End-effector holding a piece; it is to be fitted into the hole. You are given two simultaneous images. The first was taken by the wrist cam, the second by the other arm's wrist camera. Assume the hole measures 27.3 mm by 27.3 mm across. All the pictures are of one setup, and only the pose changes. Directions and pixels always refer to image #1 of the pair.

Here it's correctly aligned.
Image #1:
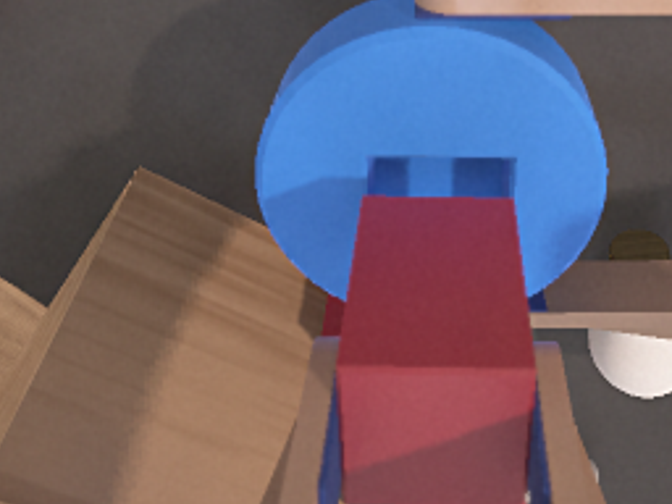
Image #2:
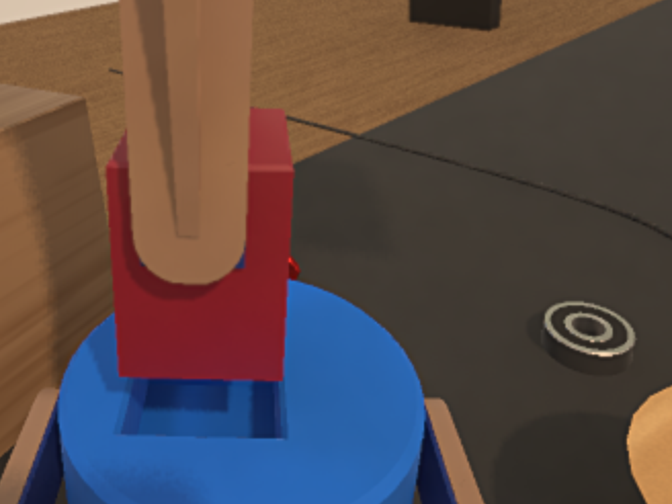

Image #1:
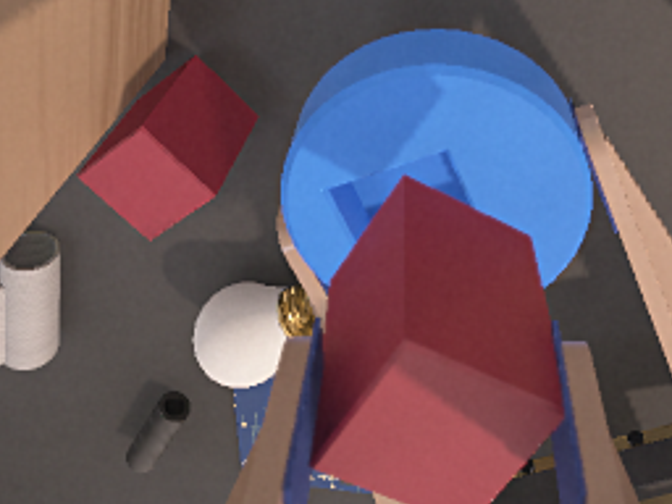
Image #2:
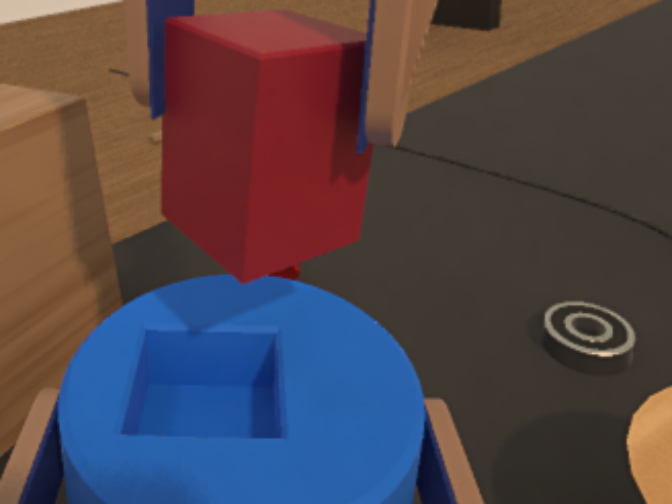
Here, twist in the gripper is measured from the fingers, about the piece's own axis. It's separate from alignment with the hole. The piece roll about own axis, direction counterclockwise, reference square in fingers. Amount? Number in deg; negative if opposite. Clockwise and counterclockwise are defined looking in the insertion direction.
-30.8
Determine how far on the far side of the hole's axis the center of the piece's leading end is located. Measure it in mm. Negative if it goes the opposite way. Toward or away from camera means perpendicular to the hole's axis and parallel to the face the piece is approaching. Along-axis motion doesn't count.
-12.6
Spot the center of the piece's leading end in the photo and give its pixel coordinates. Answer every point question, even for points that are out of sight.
[429, 255]
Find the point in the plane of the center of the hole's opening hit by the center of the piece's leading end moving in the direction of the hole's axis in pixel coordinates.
[431, 174]
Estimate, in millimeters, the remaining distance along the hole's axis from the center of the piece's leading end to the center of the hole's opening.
25.6 mm
